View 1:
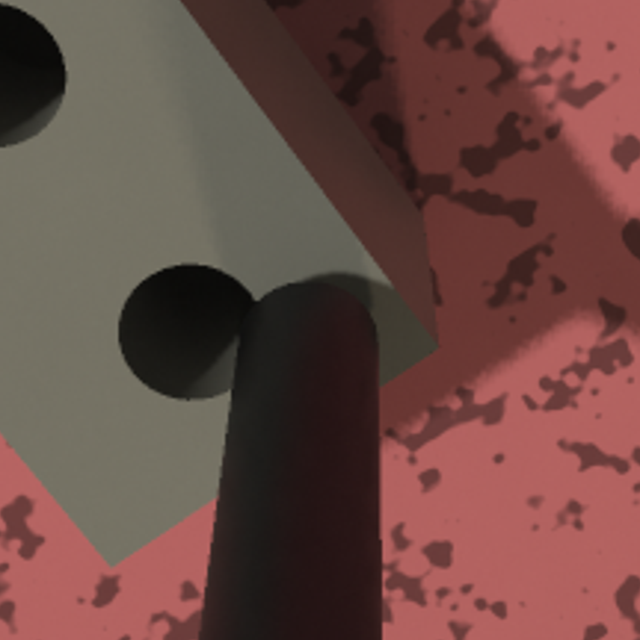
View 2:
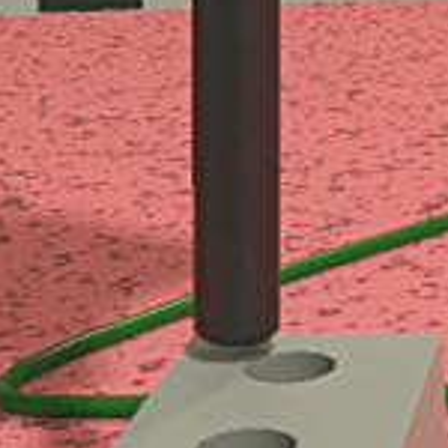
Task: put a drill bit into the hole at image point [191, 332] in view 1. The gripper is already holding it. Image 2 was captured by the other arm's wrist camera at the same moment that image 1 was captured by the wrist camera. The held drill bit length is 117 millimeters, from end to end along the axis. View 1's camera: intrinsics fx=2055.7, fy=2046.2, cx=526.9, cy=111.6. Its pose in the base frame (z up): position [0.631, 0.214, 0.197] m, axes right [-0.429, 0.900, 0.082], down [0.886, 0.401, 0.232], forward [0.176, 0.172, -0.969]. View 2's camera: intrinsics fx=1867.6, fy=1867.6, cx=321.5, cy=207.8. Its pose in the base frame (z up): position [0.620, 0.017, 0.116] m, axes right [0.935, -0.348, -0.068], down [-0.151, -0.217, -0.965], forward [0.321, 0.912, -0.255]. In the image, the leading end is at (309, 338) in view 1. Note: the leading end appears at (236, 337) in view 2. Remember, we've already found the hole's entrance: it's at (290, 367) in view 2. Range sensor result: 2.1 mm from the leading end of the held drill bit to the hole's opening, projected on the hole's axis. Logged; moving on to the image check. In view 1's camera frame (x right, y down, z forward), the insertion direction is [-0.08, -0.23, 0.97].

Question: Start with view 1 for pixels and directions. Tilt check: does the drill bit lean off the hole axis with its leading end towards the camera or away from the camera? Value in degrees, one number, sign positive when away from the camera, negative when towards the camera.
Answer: -6

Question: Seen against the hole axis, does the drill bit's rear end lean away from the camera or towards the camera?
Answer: away

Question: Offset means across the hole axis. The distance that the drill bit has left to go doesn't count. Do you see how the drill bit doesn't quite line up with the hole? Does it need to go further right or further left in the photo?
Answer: It needs to go further left.
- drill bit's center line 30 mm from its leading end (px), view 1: (297, 533)
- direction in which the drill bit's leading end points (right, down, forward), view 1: [-0.07, -0.33, 0.94]
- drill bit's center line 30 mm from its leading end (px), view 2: (235, 104)
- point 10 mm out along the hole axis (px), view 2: (284, 290)
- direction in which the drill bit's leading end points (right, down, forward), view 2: [-0.01, 0.98, 0.19]
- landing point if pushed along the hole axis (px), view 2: (237, 353)
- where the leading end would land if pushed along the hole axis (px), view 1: (309, 330)

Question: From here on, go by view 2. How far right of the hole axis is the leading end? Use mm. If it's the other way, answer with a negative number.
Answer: -6.4

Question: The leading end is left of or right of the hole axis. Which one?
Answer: left

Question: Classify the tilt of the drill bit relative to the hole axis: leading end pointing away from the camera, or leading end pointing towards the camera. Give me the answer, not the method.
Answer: towards

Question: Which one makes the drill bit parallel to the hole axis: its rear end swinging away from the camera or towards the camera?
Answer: towards
